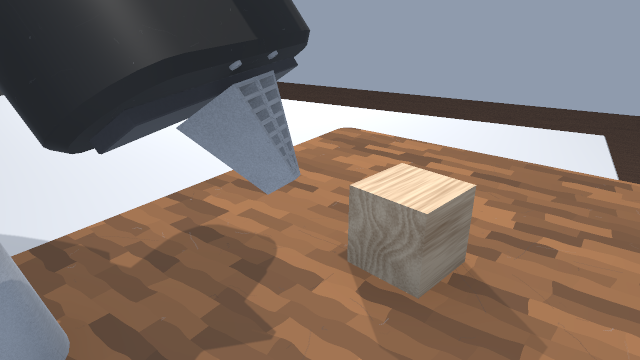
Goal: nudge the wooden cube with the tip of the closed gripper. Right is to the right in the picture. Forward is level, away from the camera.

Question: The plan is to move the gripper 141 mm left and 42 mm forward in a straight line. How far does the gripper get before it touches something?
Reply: All the way
